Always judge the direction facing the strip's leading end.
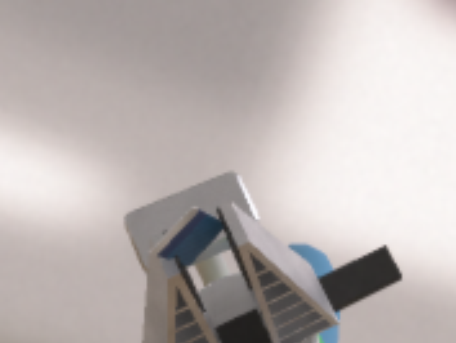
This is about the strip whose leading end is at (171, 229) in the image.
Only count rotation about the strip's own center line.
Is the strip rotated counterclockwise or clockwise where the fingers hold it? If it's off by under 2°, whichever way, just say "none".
Counterclockwise
